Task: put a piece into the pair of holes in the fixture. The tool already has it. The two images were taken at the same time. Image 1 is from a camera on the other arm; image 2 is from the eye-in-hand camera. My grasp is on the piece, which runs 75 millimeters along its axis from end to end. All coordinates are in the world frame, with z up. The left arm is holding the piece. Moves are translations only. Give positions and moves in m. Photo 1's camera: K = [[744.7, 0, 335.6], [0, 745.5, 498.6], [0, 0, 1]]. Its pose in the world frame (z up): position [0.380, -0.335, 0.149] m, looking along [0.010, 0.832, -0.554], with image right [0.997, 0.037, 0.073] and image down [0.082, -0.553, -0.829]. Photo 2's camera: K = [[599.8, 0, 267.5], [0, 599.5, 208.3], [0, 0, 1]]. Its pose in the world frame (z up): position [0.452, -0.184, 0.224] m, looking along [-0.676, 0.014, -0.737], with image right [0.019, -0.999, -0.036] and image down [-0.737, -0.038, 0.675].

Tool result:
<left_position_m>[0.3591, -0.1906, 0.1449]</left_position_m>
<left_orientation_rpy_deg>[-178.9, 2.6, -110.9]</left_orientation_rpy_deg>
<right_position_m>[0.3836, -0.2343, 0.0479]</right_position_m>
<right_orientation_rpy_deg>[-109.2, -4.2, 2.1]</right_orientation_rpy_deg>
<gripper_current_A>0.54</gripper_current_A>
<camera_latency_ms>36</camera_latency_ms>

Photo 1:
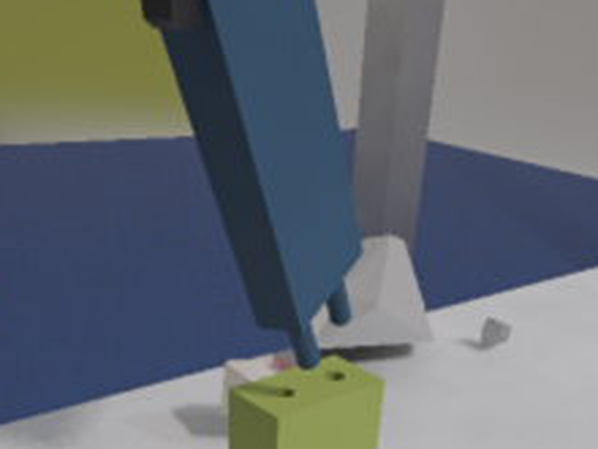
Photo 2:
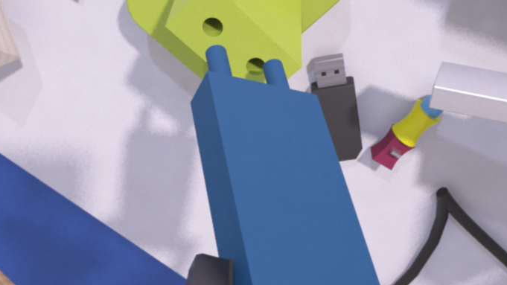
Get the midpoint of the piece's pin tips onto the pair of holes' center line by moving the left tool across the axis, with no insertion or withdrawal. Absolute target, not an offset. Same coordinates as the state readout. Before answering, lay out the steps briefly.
Now at [0.3591, -0.1906, 0.1449]
Move by [-0.0035, 0.0035, 0.0000]
x: 0.3591 - 0.0035 = 0.3556
y: -0.1906 + 0.0035 = -0.1871
z: 0.1449 + 0.0000 = 0.1449
Answer: [0.3556, -0.1871, 0.1449]
